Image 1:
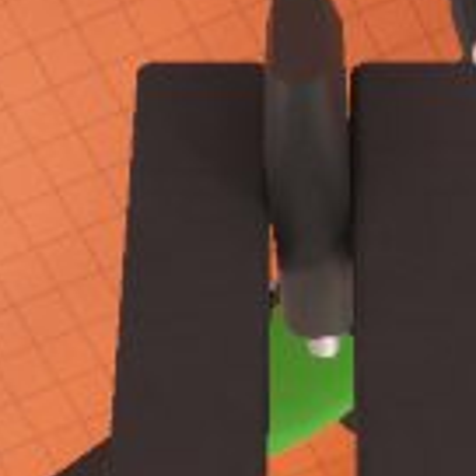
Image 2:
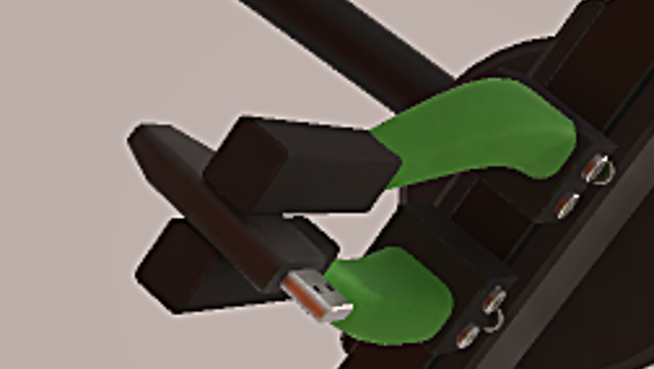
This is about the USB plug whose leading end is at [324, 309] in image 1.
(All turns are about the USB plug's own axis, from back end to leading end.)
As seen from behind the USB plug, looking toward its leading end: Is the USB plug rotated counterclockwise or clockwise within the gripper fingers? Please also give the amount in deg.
0 degrees
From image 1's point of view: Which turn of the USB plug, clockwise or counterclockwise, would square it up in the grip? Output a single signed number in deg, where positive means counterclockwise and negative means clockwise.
0
